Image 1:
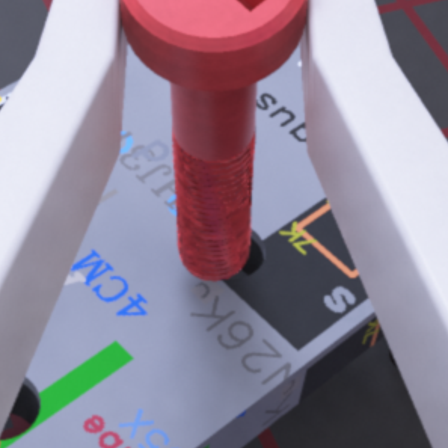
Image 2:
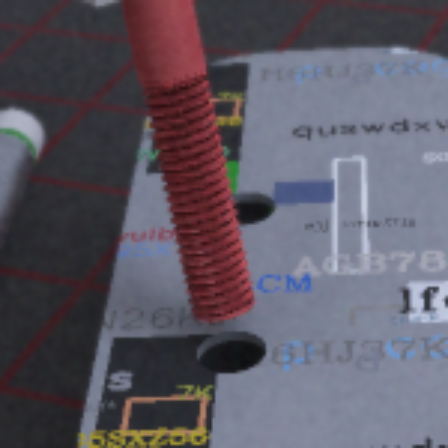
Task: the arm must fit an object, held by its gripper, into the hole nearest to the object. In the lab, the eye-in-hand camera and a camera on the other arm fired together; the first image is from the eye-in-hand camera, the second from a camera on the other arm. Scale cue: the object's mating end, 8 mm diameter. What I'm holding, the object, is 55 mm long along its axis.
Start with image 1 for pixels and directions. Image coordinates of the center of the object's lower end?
[213, 248]
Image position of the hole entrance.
[228, 249]
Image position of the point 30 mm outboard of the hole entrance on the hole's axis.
[261, 58]
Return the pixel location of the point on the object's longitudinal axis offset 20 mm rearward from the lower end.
[213, 166]
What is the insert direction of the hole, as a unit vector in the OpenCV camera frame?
[-0.10, 0.73, 0.68]
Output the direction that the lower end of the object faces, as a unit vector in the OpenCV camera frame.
[0.00, 0.52, 0.85]
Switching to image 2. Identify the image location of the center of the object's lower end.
[224, 309]
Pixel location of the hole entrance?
[231, 351]
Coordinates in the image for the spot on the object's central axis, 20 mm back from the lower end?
[189, 149]
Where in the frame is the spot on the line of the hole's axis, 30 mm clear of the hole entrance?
[206, 130]
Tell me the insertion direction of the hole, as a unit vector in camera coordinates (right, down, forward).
[0.06, 0.81, 0.58]
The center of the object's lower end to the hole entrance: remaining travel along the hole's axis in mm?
3.6 mm
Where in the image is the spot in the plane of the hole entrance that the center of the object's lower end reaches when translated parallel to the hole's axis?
[226, 334]
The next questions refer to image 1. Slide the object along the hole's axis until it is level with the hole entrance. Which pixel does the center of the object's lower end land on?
[210, 269]
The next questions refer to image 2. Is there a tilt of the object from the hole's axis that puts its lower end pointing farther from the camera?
no
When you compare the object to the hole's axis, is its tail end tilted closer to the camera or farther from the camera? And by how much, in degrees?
16° farther
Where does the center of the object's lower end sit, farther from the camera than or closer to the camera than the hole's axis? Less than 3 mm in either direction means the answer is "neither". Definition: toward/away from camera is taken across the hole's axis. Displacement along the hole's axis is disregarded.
farther
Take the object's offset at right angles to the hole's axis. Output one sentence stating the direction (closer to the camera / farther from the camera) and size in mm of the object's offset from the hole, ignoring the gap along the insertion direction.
The object is 3.6 mm farther from the camera.
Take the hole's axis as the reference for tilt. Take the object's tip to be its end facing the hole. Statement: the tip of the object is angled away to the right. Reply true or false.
true
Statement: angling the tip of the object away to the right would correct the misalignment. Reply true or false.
false
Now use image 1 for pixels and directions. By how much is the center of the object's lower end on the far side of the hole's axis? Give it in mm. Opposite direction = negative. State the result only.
-3.2
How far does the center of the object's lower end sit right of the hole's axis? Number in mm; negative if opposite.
-1.6
